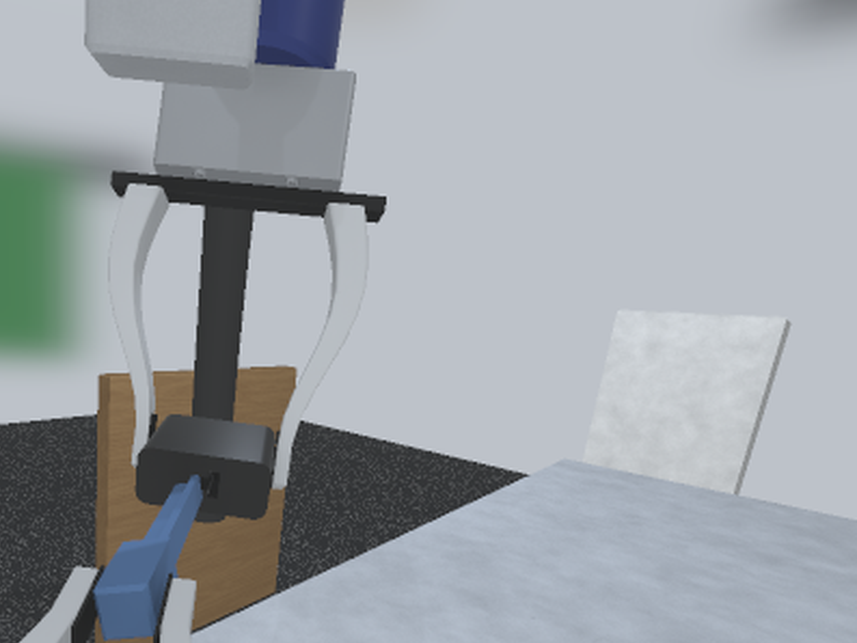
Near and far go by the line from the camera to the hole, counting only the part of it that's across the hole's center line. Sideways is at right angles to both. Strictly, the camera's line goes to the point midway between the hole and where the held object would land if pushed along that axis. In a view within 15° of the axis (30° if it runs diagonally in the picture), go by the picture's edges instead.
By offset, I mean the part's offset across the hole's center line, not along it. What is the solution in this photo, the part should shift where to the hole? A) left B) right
B
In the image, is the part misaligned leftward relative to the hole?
Yes
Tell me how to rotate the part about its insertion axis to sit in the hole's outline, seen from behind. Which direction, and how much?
Clockwise, 16 degrees
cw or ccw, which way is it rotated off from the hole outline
ccw
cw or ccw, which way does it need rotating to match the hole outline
cw
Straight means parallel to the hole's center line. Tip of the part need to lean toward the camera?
Yes
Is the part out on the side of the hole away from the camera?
Yes
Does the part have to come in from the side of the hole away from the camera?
Yes
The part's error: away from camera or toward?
Away from the camera.
